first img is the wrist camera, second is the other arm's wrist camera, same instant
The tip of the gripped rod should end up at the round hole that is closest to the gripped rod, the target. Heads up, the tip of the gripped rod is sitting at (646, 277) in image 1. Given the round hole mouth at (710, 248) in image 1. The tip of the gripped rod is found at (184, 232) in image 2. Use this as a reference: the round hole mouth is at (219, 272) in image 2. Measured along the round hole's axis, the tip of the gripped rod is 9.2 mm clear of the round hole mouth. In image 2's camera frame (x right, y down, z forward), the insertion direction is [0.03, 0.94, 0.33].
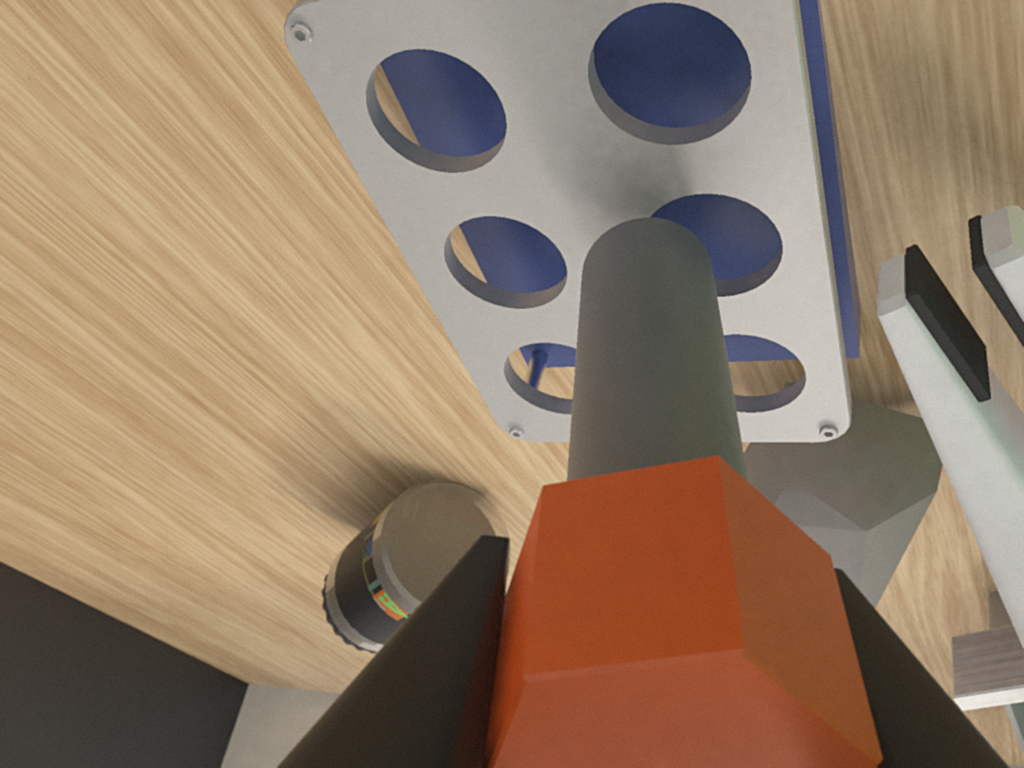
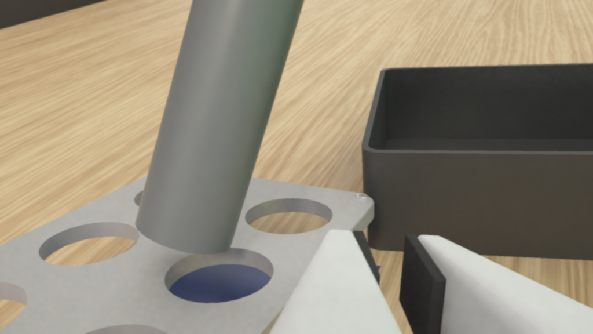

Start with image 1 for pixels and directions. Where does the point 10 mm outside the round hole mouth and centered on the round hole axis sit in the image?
(704, 282)
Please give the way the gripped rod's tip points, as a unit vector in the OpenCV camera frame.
[0.09, -0.56, 0.83]
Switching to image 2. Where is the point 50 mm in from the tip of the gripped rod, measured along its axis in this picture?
(233, 55)
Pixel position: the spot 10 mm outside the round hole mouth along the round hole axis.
(216, 239)
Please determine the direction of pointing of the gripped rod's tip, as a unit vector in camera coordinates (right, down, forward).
[-0.29, 0.94, 0.20]
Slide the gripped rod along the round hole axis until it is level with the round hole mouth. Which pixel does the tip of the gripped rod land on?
(187, 261)
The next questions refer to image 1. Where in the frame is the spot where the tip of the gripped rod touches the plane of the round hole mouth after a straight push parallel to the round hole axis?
(653, 247)
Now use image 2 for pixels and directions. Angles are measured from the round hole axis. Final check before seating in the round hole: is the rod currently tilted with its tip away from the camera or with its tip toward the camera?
It is tilted with its tip 3.1° toward the camera.
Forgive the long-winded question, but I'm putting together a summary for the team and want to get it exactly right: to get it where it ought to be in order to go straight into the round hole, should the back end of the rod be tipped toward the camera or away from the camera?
Toward
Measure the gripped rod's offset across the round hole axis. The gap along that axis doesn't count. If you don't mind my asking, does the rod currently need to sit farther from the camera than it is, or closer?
closer
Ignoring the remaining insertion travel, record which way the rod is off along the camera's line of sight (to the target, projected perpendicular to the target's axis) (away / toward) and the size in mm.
Away, 8.5 mm
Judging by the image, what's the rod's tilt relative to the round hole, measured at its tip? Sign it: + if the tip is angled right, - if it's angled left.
-19.9°
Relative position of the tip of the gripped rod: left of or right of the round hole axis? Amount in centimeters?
left, 0.84 cm
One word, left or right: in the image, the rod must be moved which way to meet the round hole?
right
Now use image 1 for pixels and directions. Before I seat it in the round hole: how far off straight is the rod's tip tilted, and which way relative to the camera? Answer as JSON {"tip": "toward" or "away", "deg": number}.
{"tip": "away", "deg": 18.6}
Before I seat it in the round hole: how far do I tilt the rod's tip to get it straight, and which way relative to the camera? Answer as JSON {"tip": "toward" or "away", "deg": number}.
{"tip": "toward", "deg": 18.6}
